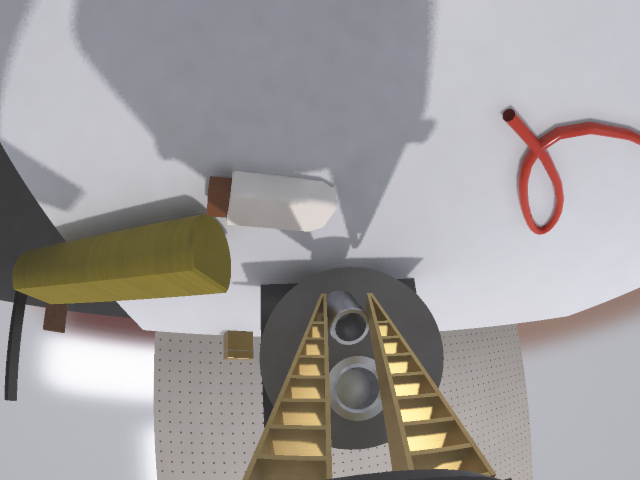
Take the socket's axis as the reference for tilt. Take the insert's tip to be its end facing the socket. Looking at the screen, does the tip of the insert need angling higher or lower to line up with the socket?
Lower
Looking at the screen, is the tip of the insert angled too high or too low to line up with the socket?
Too high
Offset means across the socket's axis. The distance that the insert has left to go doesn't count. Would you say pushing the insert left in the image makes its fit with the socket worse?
Yes
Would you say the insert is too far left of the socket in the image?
Yes
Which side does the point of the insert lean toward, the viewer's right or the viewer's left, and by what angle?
The viewer's left, 6°
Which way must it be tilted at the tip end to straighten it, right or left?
right
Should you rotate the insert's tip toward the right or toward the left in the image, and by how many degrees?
Toward the right, 6°
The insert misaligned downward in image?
No
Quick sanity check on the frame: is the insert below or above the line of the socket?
Above
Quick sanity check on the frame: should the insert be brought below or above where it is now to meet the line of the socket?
Below
